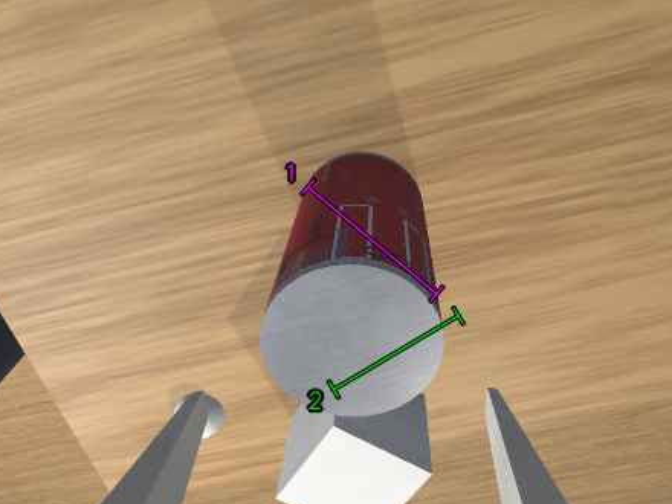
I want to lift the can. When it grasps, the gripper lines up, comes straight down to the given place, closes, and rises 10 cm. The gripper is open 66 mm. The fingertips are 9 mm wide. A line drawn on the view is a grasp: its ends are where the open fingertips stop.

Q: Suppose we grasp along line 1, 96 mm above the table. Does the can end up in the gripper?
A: No
